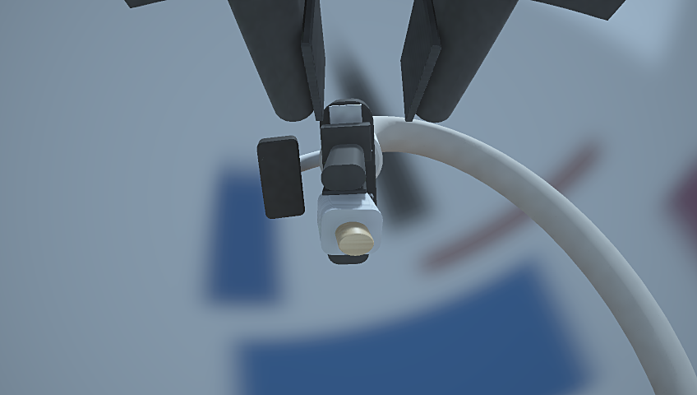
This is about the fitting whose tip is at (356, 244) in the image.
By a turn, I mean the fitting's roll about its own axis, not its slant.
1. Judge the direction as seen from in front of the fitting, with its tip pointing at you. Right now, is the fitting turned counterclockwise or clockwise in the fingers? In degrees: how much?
Clockwise, 6°

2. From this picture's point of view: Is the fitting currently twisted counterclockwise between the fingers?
No

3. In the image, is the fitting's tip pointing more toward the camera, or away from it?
Toward
